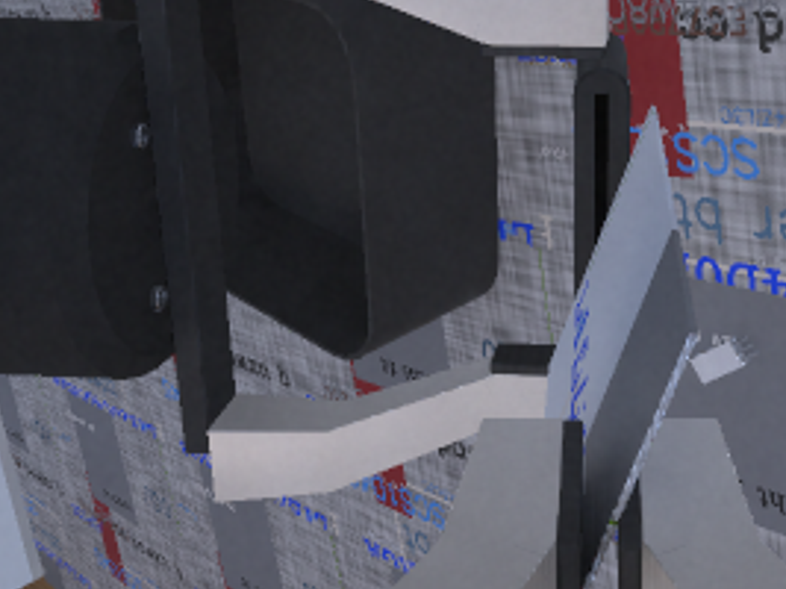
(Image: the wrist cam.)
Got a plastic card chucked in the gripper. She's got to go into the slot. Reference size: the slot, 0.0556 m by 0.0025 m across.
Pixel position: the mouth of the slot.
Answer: (600, 234)
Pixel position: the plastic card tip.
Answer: (600, 240)
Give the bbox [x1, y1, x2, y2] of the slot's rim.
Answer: [594, 93, 607, 365]
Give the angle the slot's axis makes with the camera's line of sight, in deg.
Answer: 22°
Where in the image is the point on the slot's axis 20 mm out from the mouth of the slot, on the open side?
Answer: (600, 278)
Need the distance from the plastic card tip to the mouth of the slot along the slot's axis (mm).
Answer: 8.8 mm
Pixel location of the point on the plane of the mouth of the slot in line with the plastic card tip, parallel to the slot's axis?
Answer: (600, 222)
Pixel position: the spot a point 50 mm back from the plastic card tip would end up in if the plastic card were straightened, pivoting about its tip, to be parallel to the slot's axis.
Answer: (600, 379)
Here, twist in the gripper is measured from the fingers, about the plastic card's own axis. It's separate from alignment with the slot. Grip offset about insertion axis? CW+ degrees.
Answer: +20°
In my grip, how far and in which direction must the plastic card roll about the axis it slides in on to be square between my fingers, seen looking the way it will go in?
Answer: 20° counterclockwise
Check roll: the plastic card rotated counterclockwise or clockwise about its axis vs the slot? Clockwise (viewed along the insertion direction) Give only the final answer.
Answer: clockwise
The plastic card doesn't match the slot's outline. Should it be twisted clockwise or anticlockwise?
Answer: anticlockwise
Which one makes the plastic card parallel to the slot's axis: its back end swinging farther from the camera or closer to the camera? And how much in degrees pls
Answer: 0°
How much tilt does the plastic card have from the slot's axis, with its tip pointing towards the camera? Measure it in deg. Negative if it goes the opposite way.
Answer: 0
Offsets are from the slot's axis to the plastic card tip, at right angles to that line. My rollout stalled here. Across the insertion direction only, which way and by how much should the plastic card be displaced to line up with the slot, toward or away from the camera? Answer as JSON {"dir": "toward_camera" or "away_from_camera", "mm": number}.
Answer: {"dir": "away_from_camera", "mm": 2.6}
